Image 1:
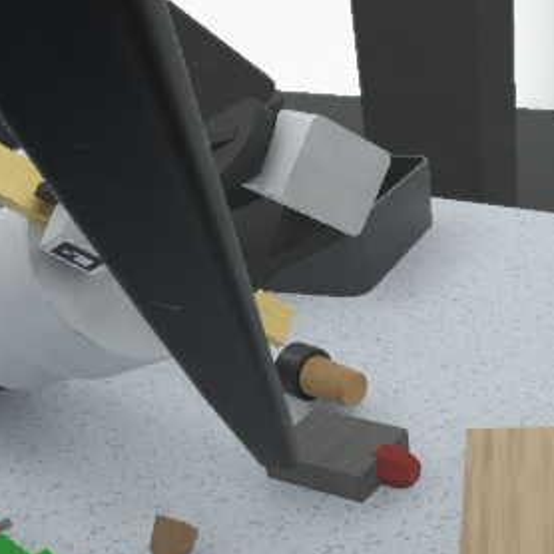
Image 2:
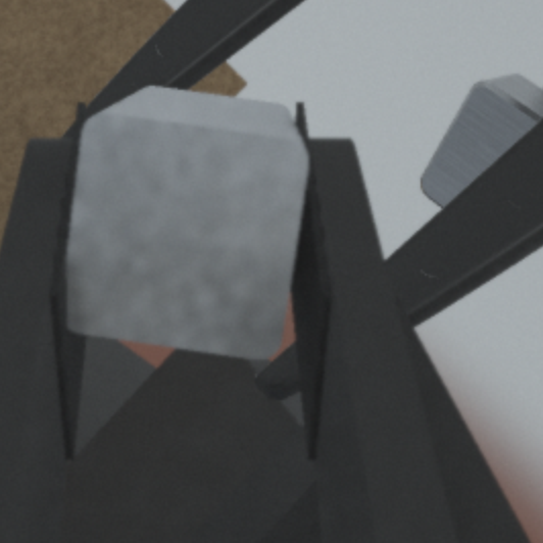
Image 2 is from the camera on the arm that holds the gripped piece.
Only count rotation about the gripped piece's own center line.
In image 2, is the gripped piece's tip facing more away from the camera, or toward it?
away
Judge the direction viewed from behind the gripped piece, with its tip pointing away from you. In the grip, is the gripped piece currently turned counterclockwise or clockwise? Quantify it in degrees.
7.7° clockwise
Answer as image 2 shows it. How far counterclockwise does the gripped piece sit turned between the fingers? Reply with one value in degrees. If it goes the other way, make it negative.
-7.7
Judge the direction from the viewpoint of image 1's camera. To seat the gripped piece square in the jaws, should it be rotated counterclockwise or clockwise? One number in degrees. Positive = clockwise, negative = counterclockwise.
7.7
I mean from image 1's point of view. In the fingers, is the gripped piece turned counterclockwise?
yes
